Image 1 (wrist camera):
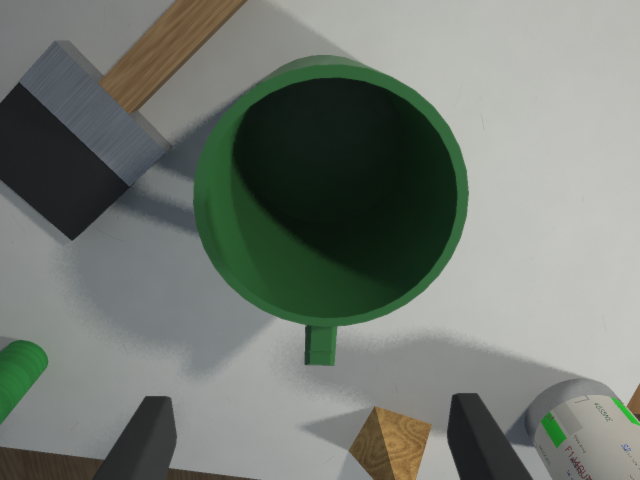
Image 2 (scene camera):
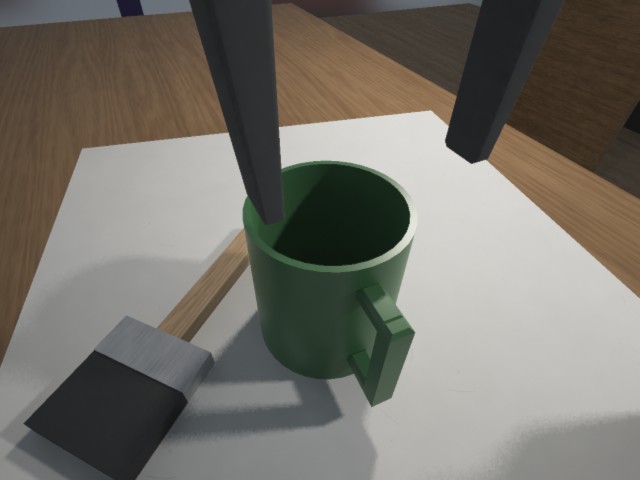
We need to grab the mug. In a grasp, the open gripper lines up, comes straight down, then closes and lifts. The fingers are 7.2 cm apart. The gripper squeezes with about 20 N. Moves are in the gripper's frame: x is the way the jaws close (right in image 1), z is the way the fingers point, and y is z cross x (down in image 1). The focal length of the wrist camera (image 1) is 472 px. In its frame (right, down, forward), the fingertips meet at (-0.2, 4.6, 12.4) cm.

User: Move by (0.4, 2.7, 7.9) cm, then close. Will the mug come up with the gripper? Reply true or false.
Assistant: true

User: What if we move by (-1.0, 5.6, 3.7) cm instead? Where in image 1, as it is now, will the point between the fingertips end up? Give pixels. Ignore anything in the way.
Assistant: (286, 459)

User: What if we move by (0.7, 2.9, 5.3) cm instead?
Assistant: (329, 374)

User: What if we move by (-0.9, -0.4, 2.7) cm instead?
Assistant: (283, 341)

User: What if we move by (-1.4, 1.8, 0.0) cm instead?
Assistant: (260, 468)

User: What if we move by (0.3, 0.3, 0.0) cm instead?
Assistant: (324, 424)

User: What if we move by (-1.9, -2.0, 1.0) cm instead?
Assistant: (238, 329)
